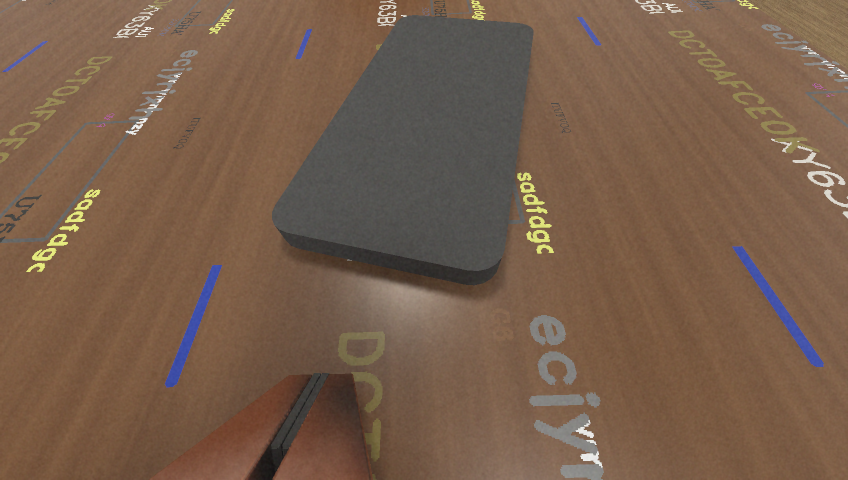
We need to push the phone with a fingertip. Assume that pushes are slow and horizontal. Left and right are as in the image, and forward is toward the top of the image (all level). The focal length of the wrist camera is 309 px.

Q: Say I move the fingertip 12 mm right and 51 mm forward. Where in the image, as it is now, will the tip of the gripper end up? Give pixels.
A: (387, 230)

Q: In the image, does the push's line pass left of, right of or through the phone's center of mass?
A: Through it

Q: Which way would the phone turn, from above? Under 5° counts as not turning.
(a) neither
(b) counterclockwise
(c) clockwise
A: a
